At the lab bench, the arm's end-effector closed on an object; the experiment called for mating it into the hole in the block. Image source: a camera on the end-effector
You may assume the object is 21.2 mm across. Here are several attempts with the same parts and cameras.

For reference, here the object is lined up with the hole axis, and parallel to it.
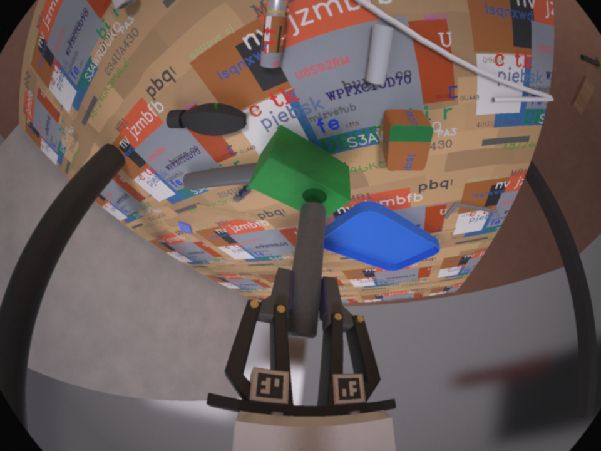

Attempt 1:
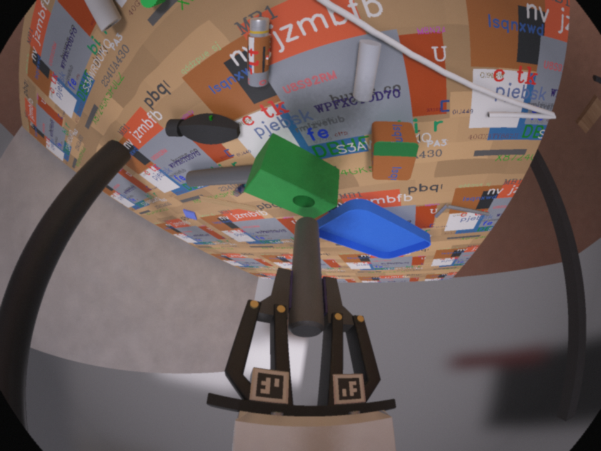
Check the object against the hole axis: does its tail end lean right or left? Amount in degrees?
4 degrees right

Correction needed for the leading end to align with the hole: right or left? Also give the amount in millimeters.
6 mm left

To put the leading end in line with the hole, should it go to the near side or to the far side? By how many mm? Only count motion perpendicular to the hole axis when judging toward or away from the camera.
1 mm to the near side

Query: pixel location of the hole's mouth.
[303, 201]

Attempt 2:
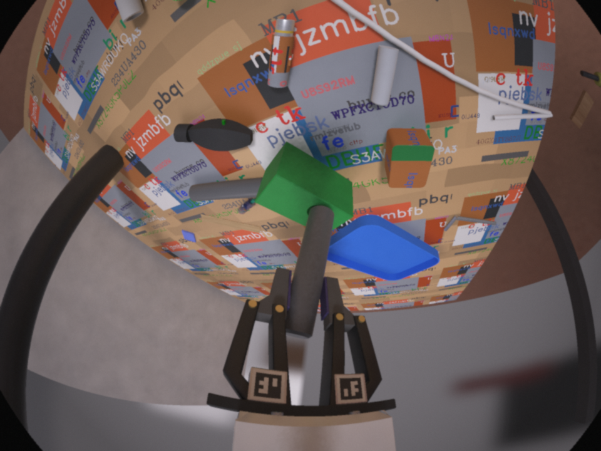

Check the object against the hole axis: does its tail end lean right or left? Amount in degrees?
5 degrees left

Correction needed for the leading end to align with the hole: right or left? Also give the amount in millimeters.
3 mm left

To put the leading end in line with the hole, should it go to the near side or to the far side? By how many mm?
10 mm to the far side

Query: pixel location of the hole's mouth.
[318, 212]

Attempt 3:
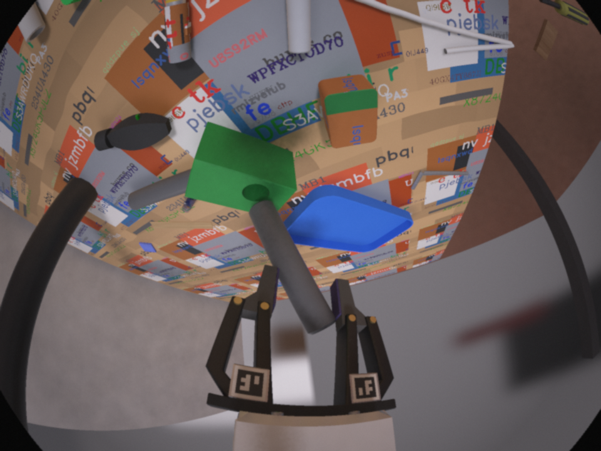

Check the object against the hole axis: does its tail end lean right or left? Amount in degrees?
22 degrees right

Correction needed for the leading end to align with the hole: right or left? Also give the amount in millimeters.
4 mm left

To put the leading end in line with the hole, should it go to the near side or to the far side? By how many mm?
9 mm to the near side

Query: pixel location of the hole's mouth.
[255, 193]

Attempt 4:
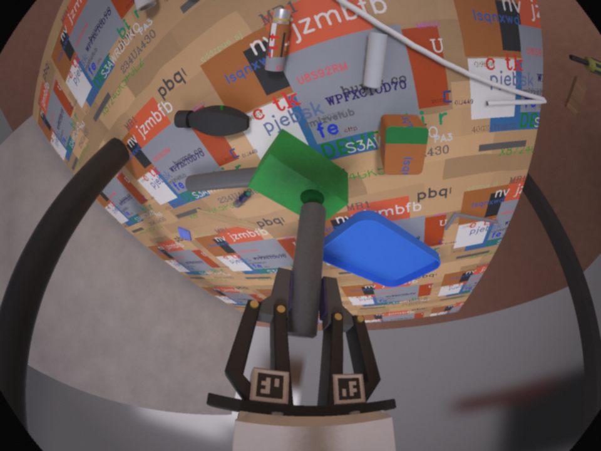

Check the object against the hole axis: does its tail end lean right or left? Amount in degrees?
3 degrees right

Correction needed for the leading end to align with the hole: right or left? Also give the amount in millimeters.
2 mm left

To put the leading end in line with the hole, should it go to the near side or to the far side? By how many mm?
1 mm to the far side

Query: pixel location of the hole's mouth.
[312, 198]

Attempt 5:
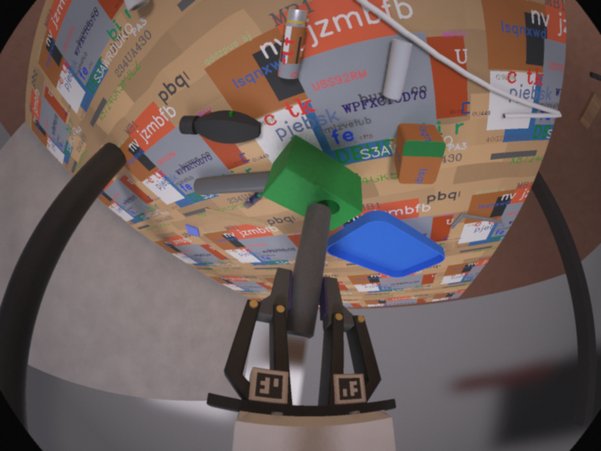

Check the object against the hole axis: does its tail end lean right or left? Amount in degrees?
2 degrees left

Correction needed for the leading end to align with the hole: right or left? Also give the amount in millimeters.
7 mm right

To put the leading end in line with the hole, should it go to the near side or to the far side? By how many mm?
6 mm to the far side

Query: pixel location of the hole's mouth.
[327, 207]

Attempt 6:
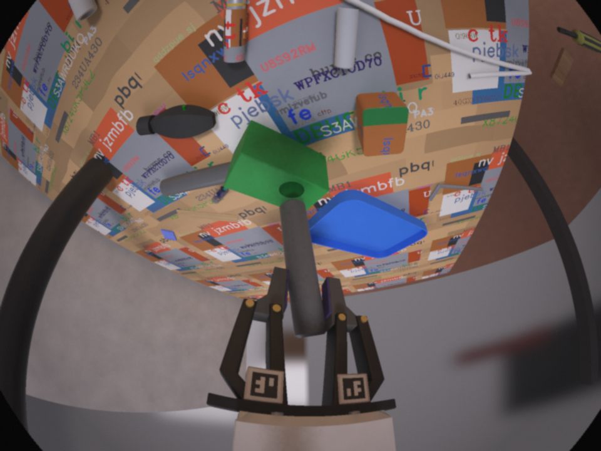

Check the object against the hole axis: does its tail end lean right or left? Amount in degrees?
8 degrees right

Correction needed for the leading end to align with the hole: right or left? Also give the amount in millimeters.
1 mm left

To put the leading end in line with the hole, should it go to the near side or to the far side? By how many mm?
3 mm to the near side

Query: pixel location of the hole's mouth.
[291, 190]

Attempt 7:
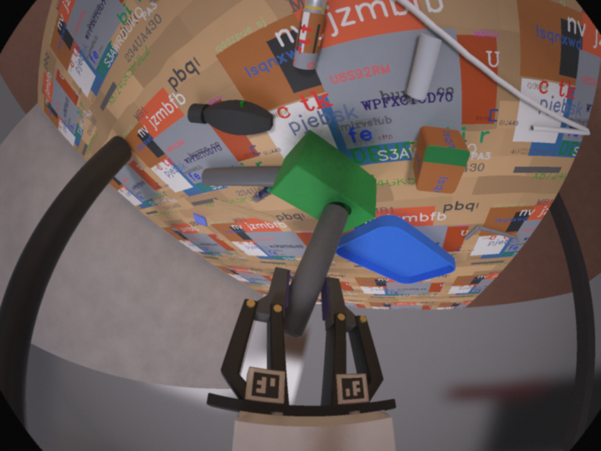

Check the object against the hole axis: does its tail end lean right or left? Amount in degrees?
10 degrees left

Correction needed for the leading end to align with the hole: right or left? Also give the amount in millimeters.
2 mm right

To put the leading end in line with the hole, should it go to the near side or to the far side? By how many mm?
2 mm to the far side

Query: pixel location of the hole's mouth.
[338, 209]
